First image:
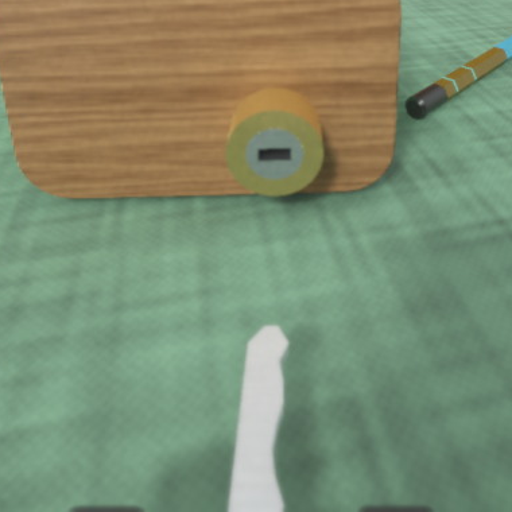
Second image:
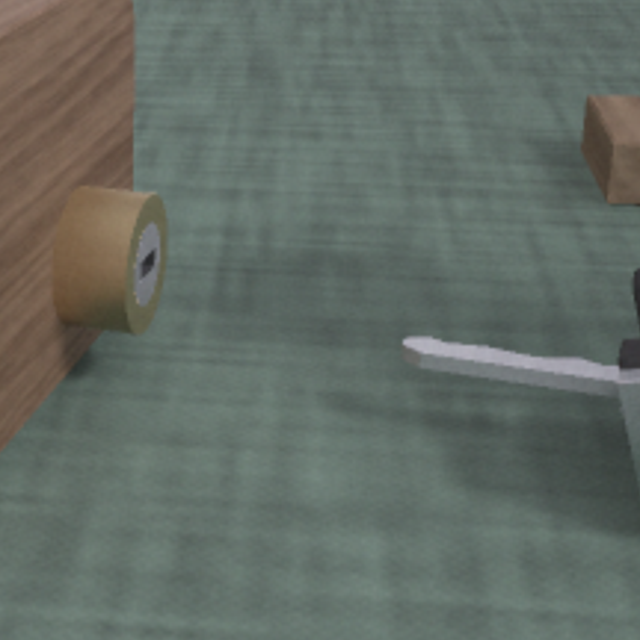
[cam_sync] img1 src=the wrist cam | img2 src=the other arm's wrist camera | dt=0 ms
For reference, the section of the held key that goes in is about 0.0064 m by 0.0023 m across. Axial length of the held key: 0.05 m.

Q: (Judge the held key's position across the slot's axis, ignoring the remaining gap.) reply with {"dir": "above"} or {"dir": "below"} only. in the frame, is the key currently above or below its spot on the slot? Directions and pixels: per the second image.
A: {"dir": "below"}
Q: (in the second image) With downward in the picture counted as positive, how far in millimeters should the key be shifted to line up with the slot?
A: -7.3 mm
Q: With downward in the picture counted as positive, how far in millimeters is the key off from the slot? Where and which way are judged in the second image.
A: +7.3 mm
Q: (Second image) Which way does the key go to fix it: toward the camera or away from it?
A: Toward the camera, 3.5 mm.
